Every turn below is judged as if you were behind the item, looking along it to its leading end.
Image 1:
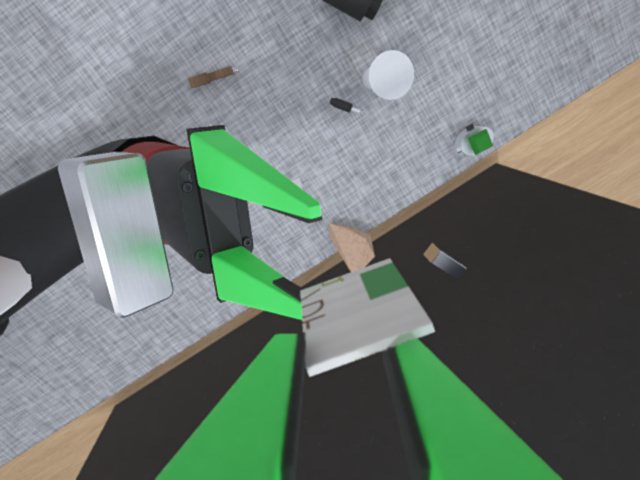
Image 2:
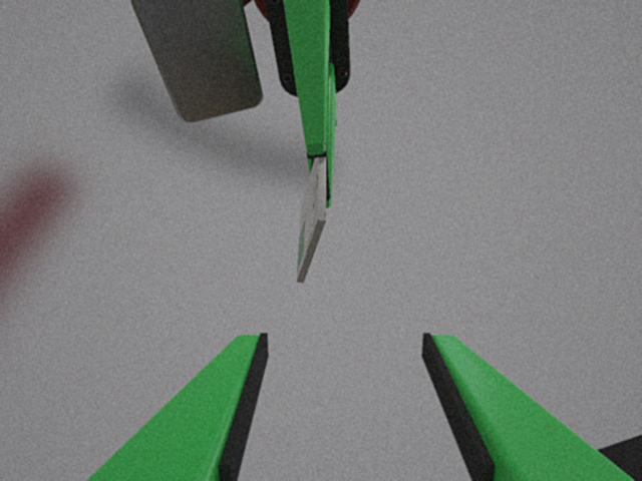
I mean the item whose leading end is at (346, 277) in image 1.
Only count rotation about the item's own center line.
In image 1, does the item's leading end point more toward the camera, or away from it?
away
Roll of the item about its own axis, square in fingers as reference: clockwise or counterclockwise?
counterclockwise
